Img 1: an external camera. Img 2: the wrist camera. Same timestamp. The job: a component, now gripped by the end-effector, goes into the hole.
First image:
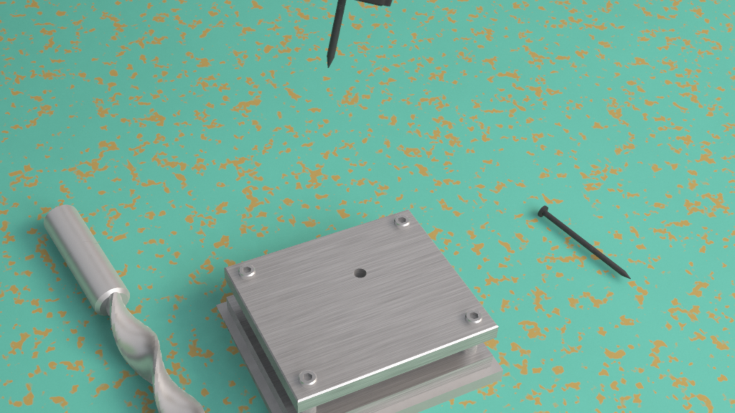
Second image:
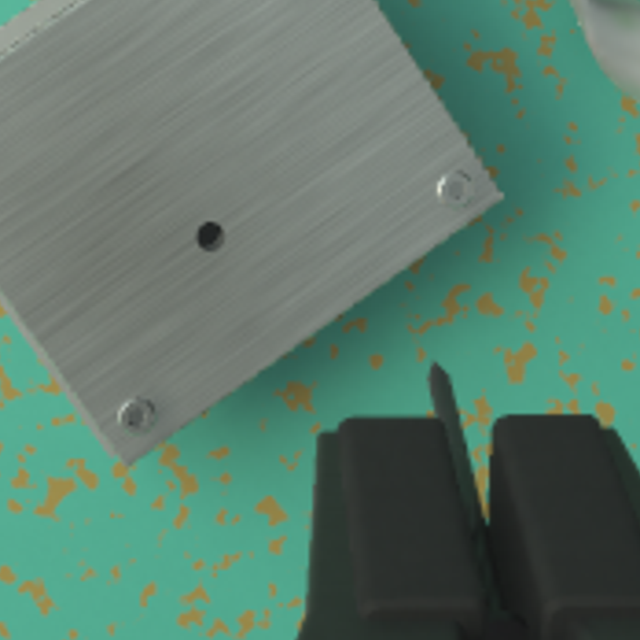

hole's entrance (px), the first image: [360, 273]
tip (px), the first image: [328, 67]
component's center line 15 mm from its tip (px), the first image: [339, 13]
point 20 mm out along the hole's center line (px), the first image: [362, 226]
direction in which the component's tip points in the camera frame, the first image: [-0.21, 0.88, 0.44]
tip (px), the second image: [434, 361]
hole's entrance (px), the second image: [210, 236]
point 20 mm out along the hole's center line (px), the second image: [231, 260]
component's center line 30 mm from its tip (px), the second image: [480, 556]
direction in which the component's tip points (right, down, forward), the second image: [0.00, -0.37, 0.93]
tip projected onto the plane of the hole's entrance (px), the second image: [291, 241]
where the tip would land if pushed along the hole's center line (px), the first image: [324, 266]

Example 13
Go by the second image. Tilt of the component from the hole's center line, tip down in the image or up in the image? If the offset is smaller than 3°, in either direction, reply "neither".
up

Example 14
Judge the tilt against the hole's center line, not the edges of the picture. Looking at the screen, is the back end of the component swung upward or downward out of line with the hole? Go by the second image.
downward

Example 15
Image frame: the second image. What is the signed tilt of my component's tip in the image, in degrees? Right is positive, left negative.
8°

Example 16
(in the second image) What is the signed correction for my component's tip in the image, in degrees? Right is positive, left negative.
-8°

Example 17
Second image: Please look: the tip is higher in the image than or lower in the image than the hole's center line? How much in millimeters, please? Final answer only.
lower, 0.9 mm

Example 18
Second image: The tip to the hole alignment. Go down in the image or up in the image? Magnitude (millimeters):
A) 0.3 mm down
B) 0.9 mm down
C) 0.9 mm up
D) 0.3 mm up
C

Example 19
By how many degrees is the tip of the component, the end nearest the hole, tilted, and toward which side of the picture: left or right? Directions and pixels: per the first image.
10° to the left

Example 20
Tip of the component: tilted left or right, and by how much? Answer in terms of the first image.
Left by 10°

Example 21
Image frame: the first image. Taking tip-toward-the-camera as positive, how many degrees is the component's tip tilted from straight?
16 degrees
